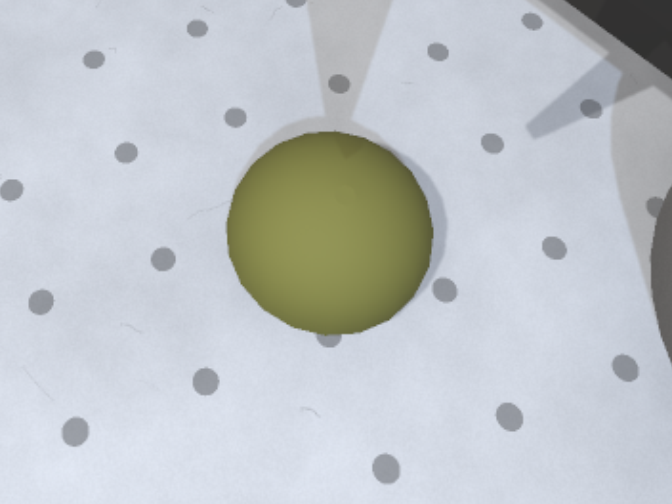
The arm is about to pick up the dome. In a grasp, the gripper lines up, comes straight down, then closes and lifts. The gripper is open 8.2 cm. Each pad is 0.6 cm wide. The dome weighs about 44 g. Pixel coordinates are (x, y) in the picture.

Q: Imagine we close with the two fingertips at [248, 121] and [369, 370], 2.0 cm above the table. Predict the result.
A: It slips out of the fingers as they lift.
